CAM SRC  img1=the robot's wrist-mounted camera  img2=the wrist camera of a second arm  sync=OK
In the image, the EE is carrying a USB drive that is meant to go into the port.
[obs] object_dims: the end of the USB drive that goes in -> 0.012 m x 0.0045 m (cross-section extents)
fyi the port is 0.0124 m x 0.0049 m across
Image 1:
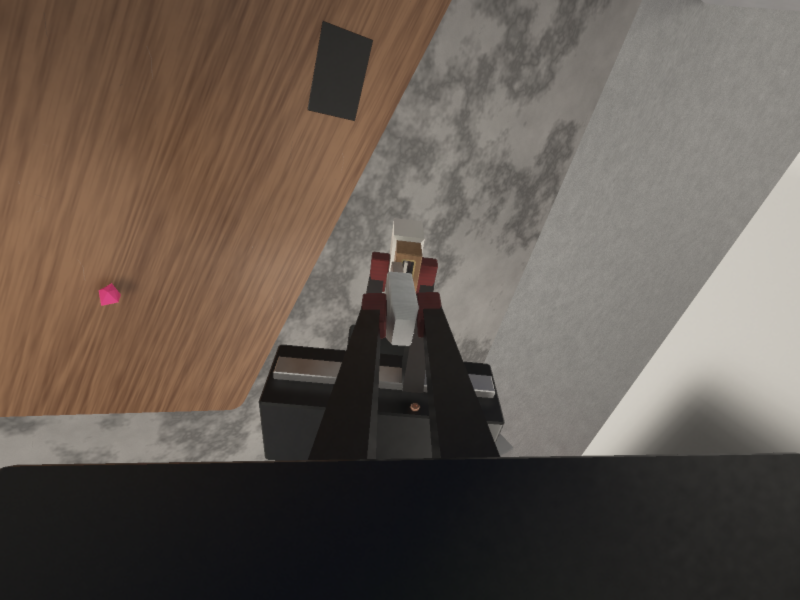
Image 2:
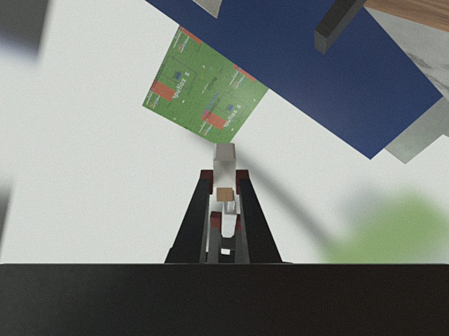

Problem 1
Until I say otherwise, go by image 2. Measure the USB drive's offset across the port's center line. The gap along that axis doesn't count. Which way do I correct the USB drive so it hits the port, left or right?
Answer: left
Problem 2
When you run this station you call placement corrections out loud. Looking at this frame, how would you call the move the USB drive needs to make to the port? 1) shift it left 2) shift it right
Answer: 1
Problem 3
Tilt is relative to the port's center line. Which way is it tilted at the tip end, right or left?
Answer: right
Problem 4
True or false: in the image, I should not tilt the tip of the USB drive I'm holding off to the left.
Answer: False
